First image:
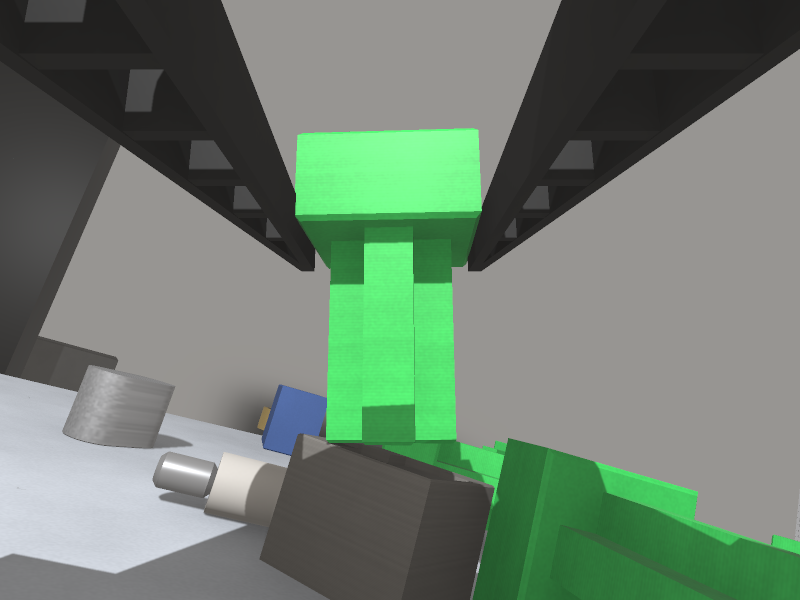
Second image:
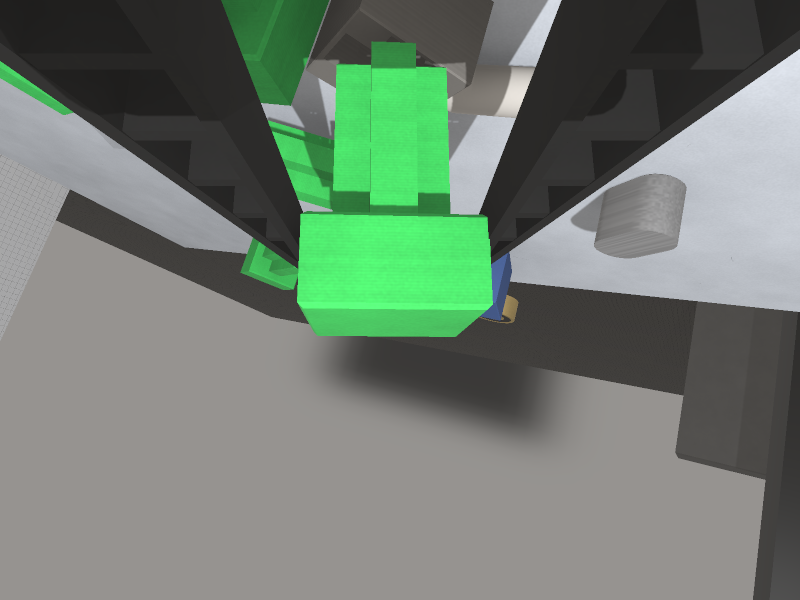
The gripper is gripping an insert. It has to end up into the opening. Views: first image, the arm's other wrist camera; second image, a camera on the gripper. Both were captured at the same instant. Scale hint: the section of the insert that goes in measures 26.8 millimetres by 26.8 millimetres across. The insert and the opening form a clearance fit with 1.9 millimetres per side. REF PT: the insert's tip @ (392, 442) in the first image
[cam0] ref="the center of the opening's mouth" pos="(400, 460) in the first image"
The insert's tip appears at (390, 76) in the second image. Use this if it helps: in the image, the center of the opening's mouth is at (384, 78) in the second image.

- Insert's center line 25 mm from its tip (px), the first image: (392, 326)
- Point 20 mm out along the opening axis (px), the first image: (422, 373)
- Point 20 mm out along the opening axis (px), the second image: (362, 143)
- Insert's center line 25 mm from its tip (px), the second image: (390, 167)
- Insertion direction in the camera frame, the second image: [0.27, -0.93, 0.23]
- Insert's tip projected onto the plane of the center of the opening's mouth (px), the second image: (394, 64)
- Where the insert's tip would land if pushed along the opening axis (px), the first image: (387, 459)
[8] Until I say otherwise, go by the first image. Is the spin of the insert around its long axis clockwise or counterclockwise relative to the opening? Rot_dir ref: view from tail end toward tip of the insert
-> Counterclockwise
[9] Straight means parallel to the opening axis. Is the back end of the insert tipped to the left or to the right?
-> left
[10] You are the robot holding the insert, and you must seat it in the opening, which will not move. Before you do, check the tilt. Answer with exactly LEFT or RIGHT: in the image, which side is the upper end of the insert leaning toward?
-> LEFT
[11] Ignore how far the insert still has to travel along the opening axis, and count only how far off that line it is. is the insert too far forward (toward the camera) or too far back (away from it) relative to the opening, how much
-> too far forward, 6.6 mm
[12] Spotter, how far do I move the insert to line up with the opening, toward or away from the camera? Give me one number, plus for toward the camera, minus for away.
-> -6.6 mm
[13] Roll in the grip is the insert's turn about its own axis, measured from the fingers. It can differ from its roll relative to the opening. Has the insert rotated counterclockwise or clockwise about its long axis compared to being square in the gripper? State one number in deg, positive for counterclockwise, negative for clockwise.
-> -3
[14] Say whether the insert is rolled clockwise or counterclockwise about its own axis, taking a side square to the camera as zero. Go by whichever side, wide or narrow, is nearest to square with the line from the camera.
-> Clockwise
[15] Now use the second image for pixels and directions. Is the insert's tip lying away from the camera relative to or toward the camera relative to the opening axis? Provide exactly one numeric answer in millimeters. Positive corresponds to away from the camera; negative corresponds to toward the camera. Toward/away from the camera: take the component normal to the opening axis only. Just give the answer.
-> -6.9
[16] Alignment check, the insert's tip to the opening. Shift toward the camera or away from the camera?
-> Away
